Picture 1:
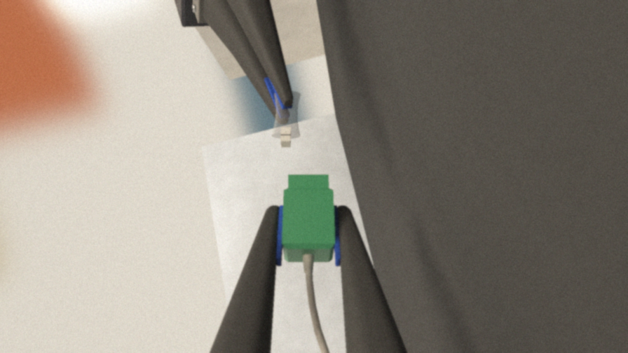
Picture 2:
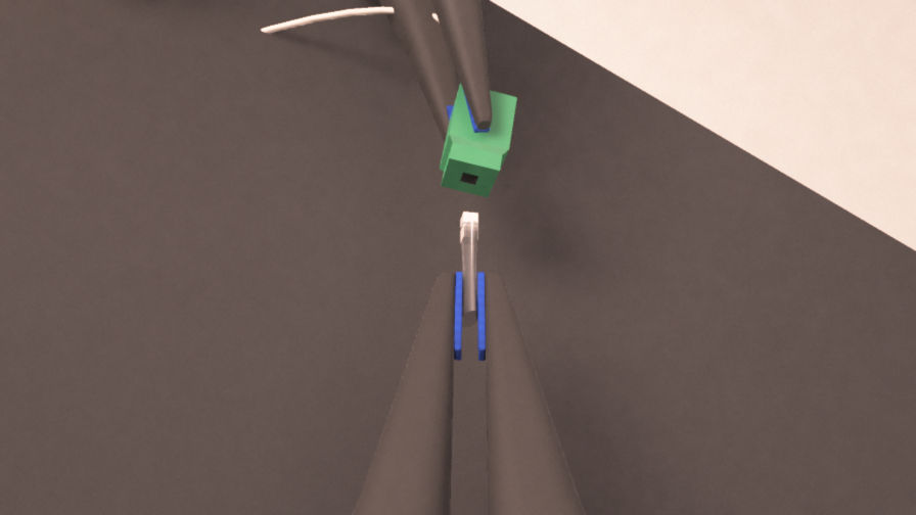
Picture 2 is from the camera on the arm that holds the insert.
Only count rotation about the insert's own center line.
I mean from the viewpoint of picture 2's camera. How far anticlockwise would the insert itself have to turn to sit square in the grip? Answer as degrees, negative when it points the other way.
+11
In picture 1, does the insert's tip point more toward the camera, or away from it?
toward
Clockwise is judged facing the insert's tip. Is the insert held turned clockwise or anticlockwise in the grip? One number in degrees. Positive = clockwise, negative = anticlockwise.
-11
